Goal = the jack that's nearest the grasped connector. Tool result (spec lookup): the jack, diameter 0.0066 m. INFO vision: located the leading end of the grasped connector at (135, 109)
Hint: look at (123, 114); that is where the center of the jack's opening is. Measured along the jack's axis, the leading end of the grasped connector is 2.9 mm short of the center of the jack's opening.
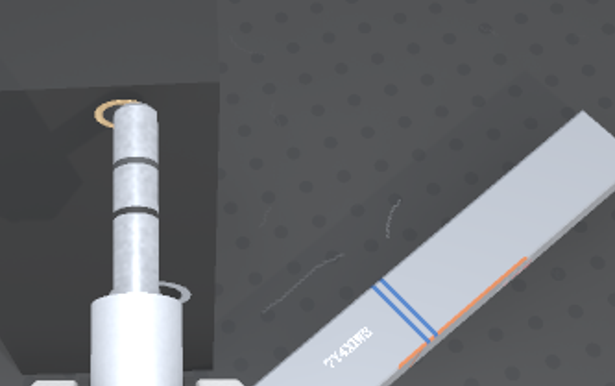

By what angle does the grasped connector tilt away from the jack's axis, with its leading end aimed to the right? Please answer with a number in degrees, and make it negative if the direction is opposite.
0
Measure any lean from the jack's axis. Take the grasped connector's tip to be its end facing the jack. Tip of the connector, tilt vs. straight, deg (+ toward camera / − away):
3°
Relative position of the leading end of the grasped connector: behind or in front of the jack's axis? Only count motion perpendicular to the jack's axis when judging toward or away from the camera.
in front
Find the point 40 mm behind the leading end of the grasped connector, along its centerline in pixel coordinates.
(136, 376)
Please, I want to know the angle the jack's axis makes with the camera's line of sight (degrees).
61 degrees
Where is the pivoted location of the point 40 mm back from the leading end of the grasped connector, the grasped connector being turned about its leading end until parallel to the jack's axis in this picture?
(138, 372)
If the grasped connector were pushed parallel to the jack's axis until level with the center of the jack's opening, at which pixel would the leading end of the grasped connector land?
(135, 91)
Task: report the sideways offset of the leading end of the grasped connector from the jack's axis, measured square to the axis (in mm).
7 mm
